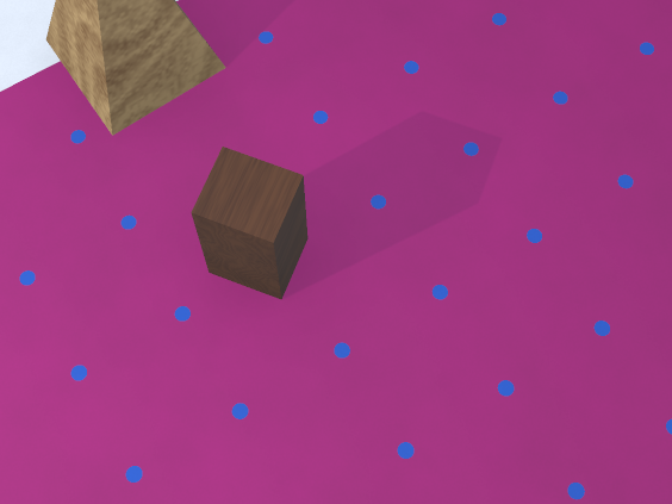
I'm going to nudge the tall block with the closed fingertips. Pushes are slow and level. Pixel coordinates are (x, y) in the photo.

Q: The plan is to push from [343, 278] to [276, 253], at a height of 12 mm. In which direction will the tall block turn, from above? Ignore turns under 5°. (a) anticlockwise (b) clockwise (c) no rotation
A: c
